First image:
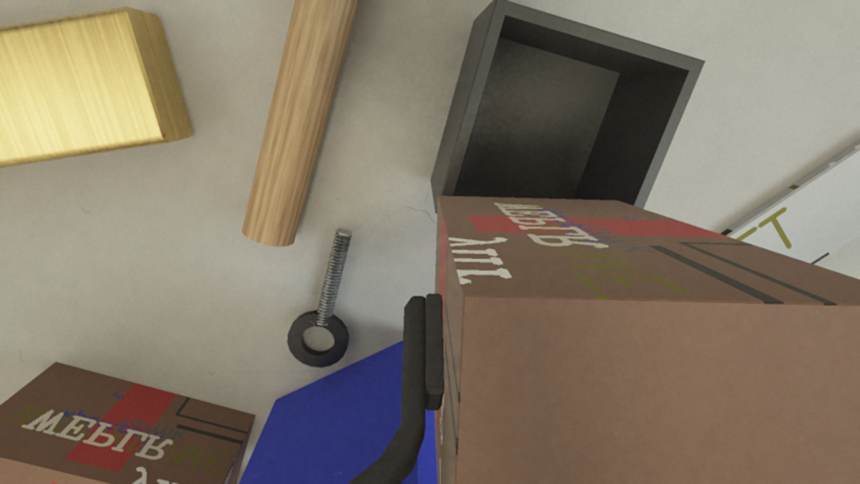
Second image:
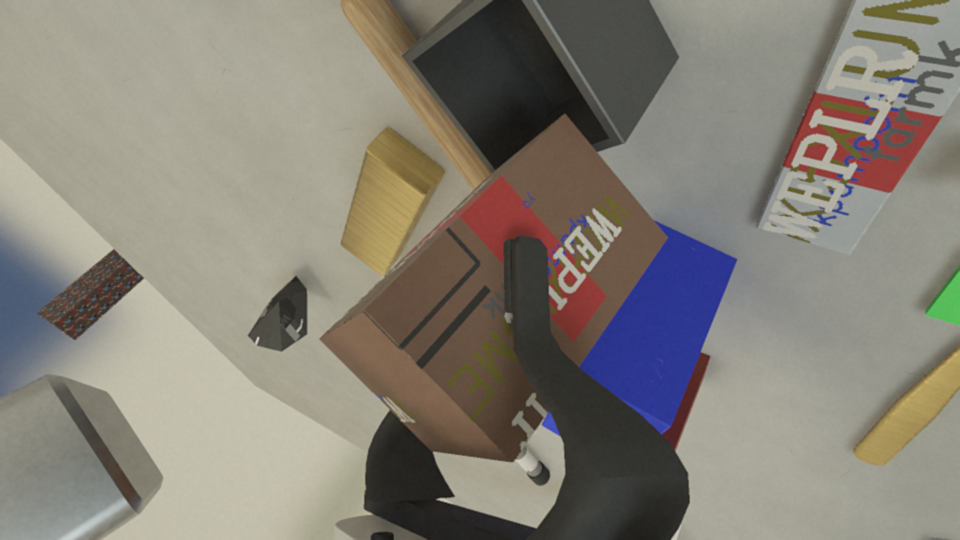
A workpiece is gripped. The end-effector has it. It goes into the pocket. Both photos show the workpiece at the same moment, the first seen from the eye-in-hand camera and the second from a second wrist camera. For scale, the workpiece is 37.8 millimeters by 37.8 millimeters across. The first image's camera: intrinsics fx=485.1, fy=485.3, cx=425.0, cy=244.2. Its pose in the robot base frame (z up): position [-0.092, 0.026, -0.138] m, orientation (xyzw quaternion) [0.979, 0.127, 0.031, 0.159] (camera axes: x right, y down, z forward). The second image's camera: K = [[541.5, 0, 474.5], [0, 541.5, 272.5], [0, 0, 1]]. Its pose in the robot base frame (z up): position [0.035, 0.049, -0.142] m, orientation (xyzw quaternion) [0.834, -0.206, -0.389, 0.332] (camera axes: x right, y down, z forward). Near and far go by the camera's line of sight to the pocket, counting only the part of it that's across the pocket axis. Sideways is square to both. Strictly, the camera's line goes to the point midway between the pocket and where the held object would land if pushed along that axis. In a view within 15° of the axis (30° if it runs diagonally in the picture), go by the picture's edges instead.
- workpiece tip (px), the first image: [521, 284]
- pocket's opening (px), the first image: [565, 140]
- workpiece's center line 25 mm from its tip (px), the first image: [551, 328]
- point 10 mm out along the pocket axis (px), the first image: [580, 146]
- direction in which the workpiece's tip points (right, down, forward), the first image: [-0.01, -0.22, 0.98]
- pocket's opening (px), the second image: [505, 97]
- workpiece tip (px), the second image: [568, 204]
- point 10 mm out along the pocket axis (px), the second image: [484, 121]
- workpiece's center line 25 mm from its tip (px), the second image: [515, 265]
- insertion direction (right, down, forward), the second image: [0.51, -0.71, 0.48]
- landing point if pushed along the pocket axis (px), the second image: [574, 195]
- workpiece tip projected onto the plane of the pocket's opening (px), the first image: [518, 277]

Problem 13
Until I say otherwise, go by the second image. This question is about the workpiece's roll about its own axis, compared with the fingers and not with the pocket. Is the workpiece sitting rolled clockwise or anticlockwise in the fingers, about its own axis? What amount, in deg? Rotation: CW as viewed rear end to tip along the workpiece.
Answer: 0 degrees

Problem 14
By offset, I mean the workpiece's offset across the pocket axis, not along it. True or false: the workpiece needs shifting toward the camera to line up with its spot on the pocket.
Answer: True

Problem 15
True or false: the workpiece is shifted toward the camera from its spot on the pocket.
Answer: False

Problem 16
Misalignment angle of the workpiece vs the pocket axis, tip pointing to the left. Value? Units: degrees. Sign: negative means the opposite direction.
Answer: -6

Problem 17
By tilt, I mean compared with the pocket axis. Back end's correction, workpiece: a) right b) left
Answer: a

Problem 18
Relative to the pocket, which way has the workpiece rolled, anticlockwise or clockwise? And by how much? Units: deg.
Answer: anticlockwise, 13 degrees

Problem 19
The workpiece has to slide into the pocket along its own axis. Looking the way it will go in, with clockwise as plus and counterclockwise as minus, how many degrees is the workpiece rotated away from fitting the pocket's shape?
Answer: -13°

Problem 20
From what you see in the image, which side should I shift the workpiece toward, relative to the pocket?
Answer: The left

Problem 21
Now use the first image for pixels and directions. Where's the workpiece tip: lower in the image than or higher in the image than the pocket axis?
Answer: lower

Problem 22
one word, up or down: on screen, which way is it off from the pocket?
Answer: down
